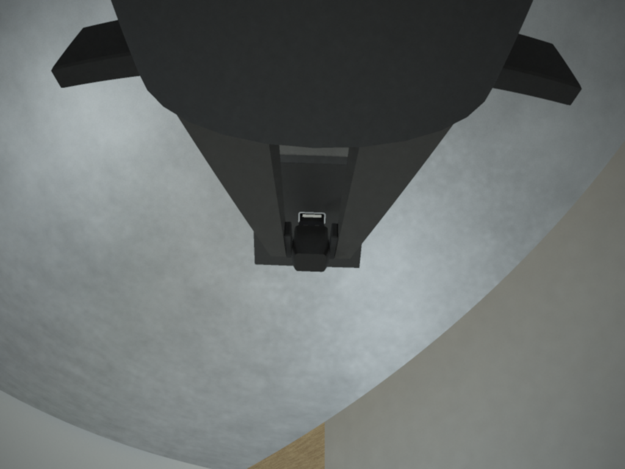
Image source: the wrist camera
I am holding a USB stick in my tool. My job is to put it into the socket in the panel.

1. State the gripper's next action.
It's lined up and straight, so guide it straight in.

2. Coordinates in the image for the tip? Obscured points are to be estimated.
(311, 225)

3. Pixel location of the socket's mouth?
(311, 218)

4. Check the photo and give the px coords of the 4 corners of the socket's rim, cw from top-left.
(299, 213), (324, 213), (323, 223), (299, 222)

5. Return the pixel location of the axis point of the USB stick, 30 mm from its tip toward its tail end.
(310, 252)

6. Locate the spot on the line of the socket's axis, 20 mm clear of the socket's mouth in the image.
(311, 232)

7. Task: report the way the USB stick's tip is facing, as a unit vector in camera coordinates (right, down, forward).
[0.01, -0.38, 0.93]

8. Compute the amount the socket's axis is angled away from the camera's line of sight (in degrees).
20°

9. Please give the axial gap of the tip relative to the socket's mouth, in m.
0.0112 m

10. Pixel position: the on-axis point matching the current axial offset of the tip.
(311, 225)
